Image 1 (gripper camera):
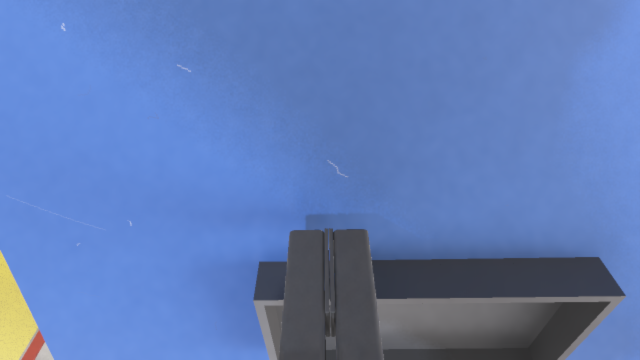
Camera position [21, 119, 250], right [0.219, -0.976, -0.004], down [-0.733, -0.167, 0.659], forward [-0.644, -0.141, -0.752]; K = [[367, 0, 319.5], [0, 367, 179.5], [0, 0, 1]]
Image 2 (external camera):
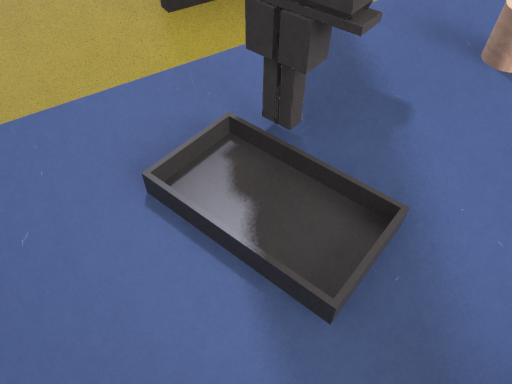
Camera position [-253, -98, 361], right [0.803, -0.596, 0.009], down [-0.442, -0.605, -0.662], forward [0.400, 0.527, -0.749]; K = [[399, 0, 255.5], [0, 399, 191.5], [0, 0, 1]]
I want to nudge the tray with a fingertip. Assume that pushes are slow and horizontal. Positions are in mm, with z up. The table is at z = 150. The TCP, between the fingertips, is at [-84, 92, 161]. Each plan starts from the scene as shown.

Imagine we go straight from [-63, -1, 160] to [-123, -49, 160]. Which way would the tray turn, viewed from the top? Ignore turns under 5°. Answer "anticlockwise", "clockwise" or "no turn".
clockwise

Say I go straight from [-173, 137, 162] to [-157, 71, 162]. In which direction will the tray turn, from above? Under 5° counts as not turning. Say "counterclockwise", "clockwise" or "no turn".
no turn

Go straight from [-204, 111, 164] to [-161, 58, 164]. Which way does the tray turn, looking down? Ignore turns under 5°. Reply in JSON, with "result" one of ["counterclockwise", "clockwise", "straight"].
{"result": "straight"}

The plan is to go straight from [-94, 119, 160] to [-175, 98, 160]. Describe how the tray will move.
It slides, and turns counterclockwise by about 35° (seen from above).

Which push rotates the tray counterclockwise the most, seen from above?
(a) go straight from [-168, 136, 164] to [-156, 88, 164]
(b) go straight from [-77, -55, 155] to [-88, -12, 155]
(b)

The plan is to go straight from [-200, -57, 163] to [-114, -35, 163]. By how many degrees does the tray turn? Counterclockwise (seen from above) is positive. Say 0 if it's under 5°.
31

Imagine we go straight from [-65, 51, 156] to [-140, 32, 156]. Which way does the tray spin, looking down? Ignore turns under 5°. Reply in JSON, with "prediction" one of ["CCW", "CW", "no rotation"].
{"prediction": "no rotation"}

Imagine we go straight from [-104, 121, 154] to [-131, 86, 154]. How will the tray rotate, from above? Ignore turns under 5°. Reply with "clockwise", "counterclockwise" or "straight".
counterclockwise

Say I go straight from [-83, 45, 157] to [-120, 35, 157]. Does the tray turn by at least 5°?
No

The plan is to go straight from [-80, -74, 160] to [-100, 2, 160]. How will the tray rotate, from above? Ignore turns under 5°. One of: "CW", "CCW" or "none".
CCW

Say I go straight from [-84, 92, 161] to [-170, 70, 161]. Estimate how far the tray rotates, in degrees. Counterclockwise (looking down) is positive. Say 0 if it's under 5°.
36

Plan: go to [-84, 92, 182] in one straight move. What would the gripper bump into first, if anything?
Nothing
